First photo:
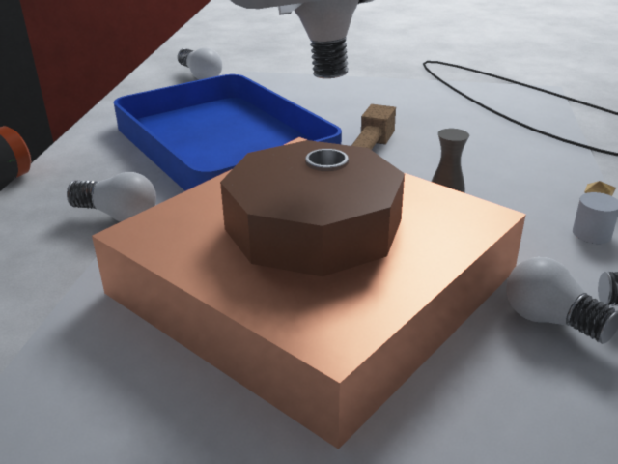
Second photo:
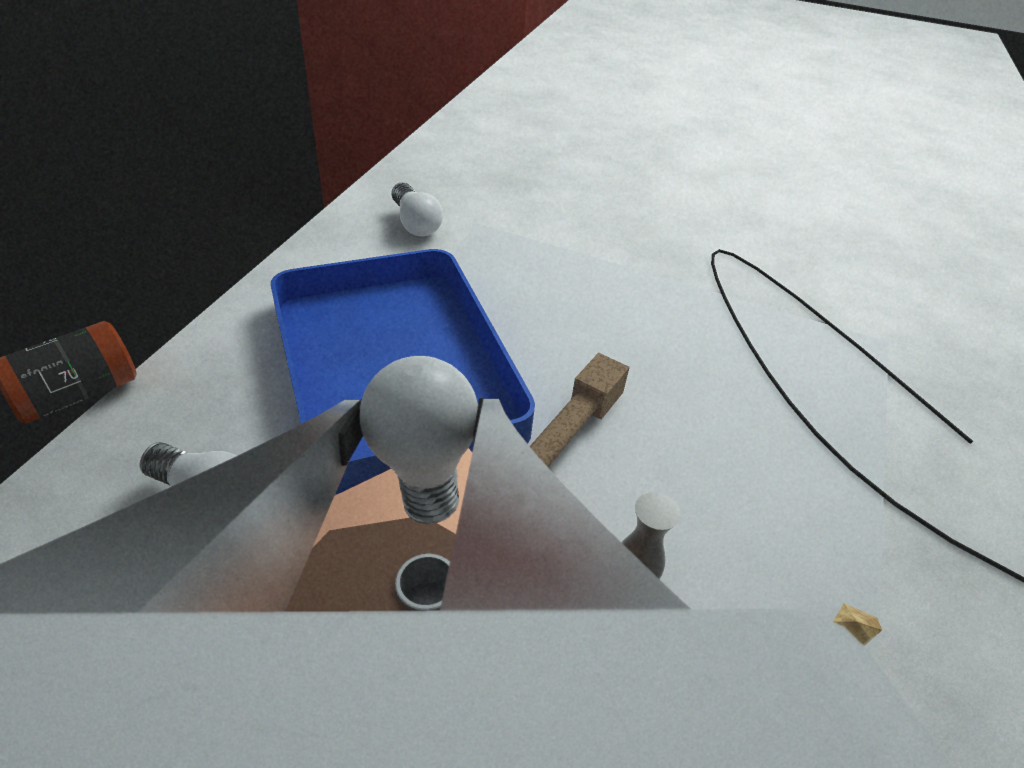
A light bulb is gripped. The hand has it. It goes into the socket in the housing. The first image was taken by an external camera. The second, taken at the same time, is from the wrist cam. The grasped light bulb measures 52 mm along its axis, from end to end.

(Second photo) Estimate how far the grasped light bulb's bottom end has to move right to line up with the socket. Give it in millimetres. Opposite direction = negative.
-2.0

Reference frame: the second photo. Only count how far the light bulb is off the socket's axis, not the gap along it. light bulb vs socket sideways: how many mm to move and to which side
2.0 mm, left

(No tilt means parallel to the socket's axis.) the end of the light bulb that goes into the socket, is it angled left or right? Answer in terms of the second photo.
right

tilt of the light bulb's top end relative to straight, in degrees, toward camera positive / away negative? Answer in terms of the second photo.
-3°

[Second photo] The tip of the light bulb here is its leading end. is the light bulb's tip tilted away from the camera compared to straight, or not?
no

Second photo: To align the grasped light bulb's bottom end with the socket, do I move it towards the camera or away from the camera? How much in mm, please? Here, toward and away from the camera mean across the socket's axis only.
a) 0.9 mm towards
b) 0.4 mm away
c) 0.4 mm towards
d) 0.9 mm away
a

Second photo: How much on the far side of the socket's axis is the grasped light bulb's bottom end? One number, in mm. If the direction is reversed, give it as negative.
+0.9

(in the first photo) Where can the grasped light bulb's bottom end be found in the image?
[330, 73]

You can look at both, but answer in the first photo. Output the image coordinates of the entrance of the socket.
[326, 157]

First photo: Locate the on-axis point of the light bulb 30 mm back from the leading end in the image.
[325, 6]

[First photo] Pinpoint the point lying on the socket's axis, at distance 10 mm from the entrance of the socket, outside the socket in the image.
[327, 138]

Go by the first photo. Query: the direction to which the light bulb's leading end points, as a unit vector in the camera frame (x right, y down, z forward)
[0.09, 0.86, 0.51]

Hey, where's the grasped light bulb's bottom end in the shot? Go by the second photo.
[431, 502]

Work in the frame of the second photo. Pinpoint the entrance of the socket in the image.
[427, 580]

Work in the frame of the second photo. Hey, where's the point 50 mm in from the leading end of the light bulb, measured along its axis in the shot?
[414, 374]

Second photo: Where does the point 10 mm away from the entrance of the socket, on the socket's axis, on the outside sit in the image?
[426, 564]

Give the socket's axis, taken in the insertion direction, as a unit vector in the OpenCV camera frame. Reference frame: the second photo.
[-0.07, 0.72, 0.69]

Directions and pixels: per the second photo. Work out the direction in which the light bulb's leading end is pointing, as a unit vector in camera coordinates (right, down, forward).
[0.00, 0.75, 0.66]

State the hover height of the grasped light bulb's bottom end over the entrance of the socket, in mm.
42.0 mm

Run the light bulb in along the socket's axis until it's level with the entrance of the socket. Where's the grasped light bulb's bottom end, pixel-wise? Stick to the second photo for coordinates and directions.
[433, 577]

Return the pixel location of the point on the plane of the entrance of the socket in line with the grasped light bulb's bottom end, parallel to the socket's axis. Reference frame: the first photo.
[330, 156]

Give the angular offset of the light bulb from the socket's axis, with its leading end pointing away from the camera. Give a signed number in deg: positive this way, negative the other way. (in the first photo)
-1

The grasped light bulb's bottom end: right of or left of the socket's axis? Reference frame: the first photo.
right

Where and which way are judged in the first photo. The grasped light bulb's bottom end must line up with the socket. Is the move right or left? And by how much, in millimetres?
left, 1.6 mm
